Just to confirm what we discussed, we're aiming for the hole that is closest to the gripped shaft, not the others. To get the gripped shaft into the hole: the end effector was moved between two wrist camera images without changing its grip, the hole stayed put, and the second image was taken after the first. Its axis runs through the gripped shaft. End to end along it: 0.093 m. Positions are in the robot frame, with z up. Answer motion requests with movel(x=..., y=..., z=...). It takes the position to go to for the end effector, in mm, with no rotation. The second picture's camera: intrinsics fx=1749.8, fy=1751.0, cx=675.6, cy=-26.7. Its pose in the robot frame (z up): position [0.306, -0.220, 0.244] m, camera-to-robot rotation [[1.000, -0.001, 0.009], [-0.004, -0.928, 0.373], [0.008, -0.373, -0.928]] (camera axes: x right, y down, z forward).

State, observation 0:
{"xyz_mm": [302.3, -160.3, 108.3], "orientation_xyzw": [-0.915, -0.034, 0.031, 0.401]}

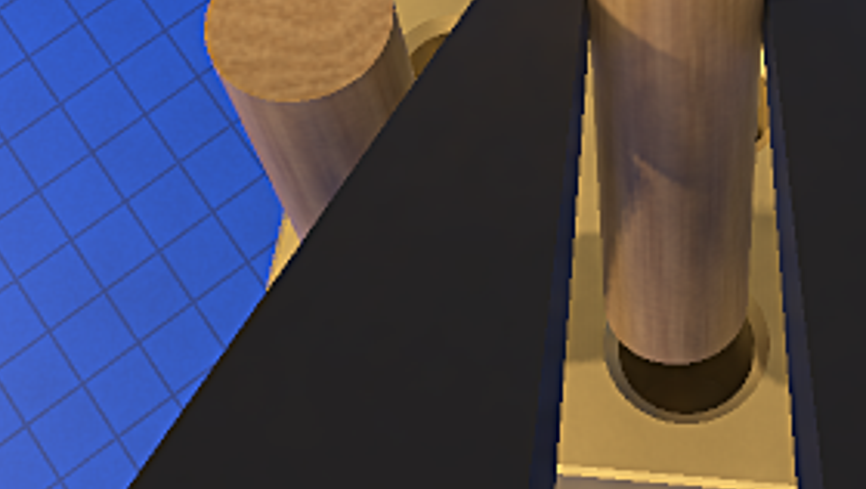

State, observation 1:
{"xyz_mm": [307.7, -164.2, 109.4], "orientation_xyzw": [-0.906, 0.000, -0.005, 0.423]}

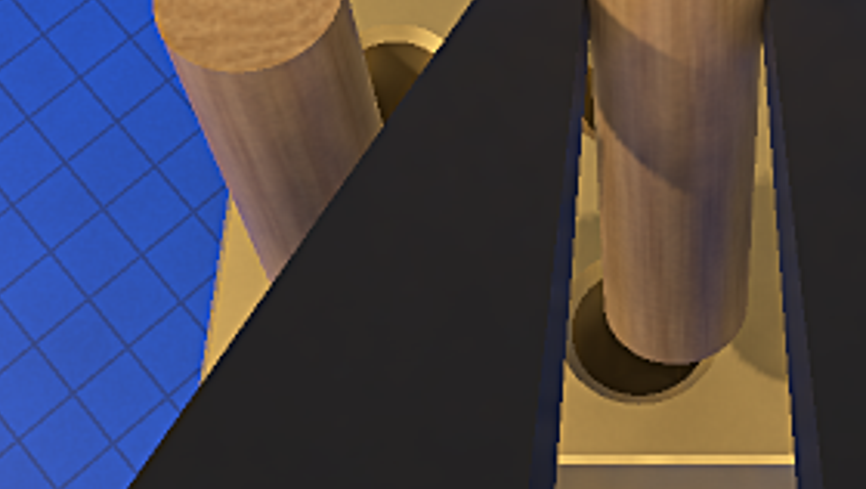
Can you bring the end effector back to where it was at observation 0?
movel(x=302.3, y=-160.3, z=108.3)
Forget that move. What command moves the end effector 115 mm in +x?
movel(x=422.7, y=-164.2, z=109.4)
